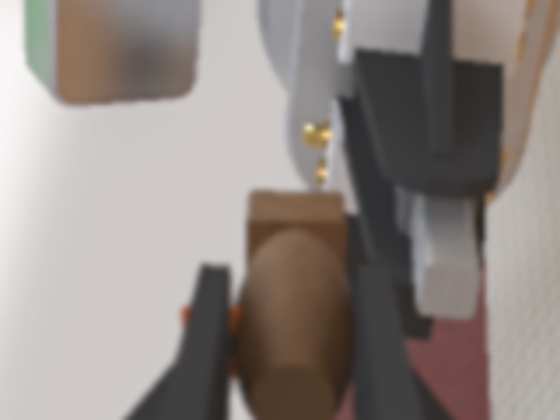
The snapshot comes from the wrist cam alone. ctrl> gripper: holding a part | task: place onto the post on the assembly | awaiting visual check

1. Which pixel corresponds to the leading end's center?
(295, 233)

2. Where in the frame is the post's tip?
(449, 292)

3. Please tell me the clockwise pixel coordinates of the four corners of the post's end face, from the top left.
(425, 263), (482, 269), (472, 320), (416, 313)

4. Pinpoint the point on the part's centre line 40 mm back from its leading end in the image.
(292, 399)

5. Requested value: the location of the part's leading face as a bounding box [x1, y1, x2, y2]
[247, 188, 344, 276]

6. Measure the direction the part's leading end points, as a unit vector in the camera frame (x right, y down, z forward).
[-0.01, -0.50, 0.86]

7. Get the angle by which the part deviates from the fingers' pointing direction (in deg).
0 deg

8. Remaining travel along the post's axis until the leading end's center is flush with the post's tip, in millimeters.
6.4 mm

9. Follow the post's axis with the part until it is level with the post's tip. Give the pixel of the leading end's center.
(297, 212)

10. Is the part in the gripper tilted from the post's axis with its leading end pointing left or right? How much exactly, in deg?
Left, 2 deg

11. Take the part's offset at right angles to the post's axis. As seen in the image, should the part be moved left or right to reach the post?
Right

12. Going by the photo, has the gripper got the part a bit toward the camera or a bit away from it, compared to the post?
A bit toward the camera, 12.5 mm.

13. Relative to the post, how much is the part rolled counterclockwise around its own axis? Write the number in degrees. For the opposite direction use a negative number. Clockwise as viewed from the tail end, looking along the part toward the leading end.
5

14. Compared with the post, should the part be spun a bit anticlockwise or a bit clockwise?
clockwise

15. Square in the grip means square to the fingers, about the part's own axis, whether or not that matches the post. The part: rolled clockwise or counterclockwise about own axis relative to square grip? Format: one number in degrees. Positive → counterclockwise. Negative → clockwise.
0
